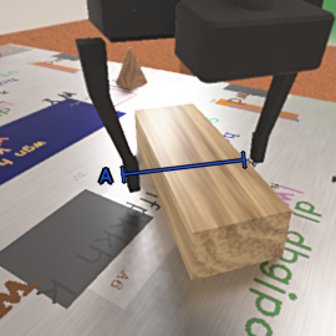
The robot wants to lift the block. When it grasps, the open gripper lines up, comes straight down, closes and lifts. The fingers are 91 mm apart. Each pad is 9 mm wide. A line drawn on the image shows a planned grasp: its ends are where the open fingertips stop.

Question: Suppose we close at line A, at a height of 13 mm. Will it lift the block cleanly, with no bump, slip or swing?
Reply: Yes.
